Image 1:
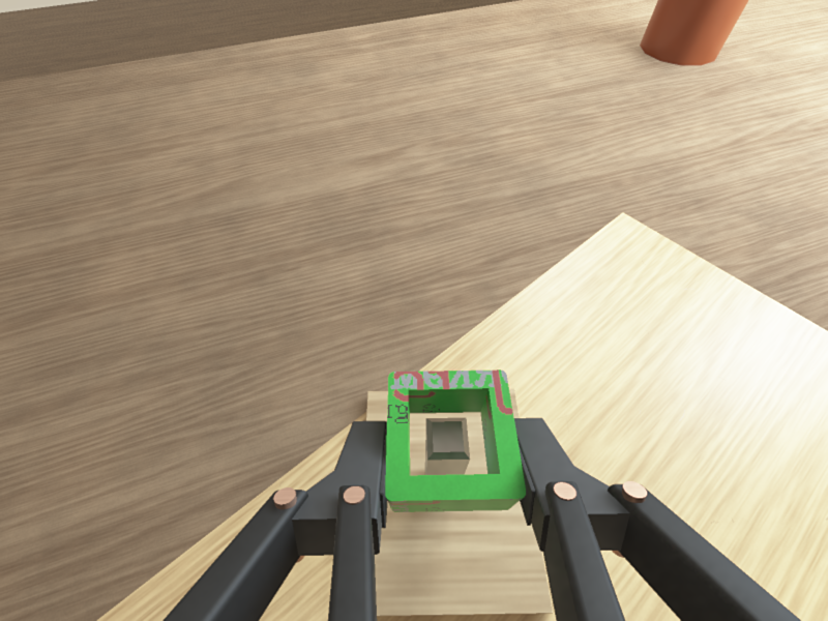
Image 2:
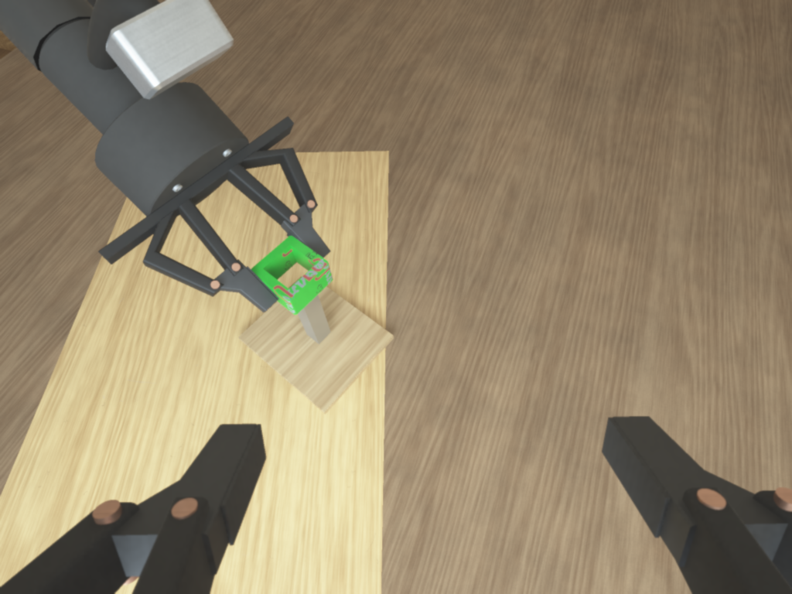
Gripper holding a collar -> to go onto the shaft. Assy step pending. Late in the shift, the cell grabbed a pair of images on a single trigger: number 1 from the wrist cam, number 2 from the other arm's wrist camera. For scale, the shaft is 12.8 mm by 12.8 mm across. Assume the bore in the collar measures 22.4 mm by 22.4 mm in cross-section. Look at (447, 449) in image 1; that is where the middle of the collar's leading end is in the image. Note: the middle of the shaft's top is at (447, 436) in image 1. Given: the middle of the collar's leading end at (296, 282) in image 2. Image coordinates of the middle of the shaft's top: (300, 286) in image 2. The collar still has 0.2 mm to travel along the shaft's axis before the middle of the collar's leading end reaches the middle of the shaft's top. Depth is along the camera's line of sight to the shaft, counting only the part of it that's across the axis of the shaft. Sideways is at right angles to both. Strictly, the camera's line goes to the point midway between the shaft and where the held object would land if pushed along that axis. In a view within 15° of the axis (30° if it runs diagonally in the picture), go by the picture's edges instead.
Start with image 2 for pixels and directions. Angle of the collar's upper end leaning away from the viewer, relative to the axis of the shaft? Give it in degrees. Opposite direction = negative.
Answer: -0.1
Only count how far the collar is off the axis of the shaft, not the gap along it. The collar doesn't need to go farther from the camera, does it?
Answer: No, it doesn't.
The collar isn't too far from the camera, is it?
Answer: Yes, it is.
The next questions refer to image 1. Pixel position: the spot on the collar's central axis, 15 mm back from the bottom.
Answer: (450, 433)
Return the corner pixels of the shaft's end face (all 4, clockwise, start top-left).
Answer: (431, 421), (461, 421), (464, 451), (433, 452)
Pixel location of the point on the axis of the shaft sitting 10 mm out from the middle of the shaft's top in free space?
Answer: (449, 425)
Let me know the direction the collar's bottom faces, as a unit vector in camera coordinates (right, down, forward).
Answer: [0.02, 0.57, 0.82]
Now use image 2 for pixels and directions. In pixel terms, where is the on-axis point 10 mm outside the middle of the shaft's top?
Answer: (296, 278)
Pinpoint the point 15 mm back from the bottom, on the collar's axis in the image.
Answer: (291, 269)
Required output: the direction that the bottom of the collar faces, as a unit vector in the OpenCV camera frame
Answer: [0.02, 0.51, 0.86]
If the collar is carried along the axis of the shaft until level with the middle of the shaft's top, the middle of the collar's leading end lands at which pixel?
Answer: (296, 283)
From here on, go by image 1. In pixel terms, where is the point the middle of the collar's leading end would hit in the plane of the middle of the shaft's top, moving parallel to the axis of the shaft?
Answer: (447, 449)
